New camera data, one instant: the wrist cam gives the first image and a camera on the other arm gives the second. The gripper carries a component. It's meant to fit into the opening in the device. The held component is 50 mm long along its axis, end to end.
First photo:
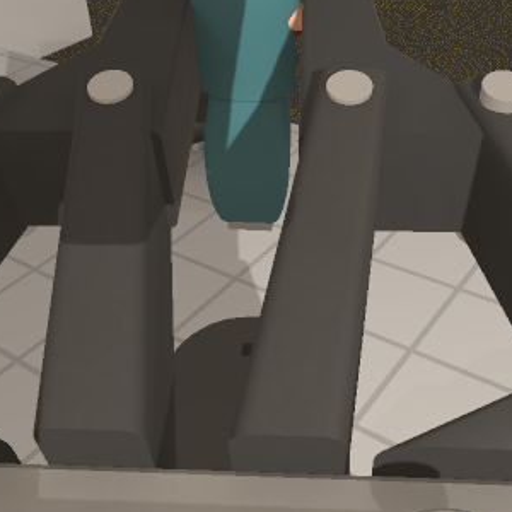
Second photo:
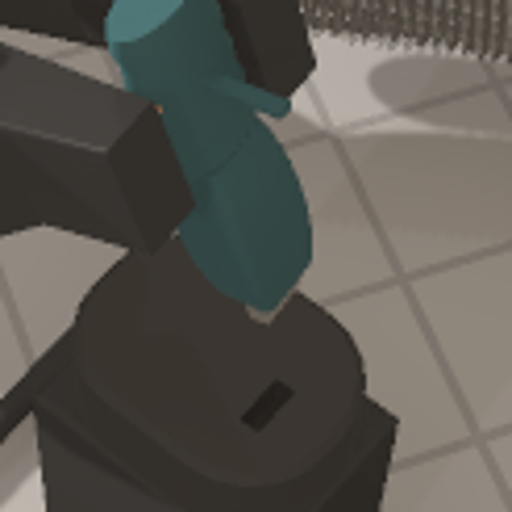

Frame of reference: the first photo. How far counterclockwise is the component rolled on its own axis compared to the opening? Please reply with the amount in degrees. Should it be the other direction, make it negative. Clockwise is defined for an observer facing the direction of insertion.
+3
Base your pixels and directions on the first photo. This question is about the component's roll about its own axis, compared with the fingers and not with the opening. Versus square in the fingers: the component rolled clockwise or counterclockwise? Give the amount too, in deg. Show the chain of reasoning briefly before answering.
Across its tip, its midline runs from (229, 223) to (272, 225)
Square in the fingers, that would run from (229, 223) to (272, 225)
So it's rolled about 0°
Final answer: 0°
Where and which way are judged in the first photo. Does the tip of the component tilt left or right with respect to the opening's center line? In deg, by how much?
3° left
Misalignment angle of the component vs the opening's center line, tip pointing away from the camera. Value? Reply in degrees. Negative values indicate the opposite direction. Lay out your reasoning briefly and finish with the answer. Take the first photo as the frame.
If it were straight, the component would be seen about 57° from end-on
It's seen about 39° from end-on
Its top leans 57 - 39 = 18° towards the camera, so its tip points away from the camera
Final answer: +18
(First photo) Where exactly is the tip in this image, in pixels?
(250, 224)
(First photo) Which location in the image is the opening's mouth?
(263, 350)
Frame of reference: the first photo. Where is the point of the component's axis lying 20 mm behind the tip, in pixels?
(248, 132)
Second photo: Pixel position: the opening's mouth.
(267, 405)
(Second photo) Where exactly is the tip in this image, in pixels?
(276, 300)
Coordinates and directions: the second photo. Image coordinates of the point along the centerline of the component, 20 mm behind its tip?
(232, 191)
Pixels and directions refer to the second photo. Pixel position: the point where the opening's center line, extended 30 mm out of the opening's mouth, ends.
(279, 280)
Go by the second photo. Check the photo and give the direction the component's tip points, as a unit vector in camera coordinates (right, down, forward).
[0.26, 0.57, 0.78]
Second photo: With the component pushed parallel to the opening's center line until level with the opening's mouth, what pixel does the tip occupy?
(267, 405)
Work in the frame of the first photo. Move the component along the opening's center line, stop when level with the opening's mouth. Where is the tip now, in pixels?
(263, 350)
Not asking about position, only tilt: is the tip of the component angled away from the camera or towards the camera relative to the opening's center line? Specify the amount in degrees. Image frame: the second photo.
4° towards
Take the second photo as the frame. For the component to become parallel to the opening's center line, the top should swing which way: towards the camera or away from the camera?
towards
